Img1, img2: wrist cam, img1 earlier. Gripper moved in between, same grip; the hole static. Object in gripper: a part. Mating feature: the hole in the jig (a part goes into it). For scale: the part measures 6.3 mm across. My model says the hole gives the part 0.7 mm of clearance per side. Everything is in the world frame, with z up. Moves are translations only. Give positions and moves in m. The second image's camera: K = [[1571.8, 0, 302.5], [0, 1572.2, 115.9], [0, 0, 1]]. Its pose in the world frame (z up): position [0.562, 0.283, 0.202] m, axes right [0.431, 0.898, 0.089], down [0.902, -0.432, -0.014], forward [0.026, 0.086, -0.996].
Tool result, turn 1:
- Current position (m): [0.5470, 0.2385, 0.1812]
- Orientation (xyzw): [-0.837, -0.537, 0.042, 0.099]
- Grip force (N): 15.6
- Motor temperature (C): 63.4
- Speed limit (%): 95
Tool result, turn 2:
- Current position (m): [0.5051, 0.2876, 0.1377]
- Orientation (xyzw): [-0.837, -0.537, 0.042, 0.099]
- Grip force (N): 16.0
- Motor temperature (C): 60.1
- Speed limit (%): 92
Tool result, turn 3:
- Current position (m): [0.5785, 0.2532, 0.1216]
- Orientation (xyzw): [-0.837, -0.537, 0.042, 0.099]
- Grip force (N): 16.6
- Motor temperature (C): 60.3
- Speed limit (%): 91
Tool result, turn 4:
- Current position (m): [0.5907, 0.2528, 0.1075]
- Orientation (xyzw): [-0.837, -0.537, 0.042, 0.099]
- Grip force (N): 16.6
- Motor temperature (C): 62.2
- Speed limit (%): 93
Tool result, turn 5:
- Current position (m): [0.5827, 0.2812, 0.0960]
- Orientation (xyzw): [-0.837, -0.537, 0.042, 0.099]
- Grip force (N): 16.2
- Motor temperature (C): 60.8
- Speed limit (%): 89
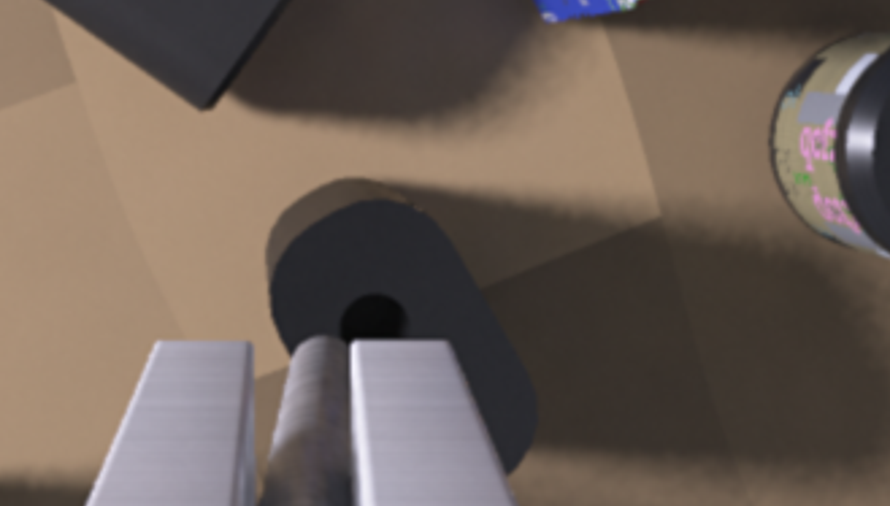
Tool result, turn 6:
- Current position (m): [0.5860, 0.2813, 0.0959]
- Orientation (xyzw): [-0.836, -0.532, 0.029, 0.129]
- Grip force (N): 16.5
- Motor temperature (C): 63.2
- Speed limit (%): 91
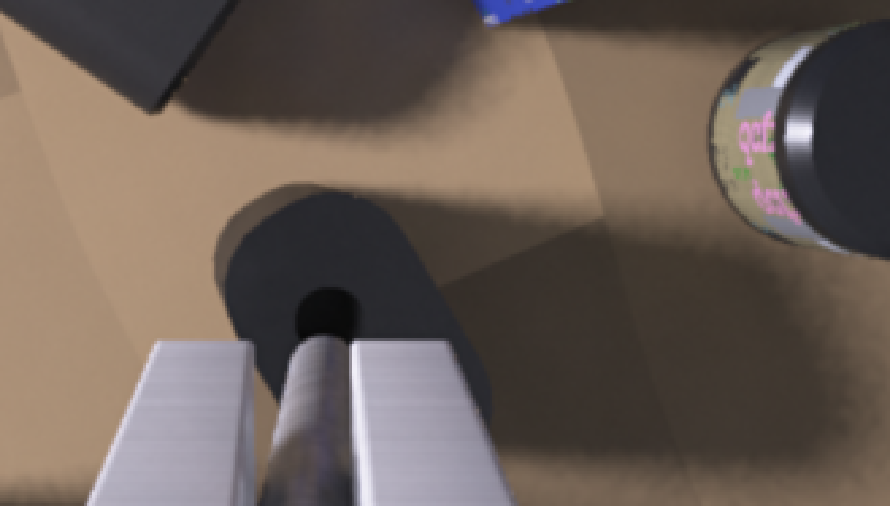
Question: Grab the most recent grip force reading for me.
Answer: 16.5 N
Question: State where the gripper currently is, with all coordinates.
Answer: [0.5860, 0.2813, 0.0959]
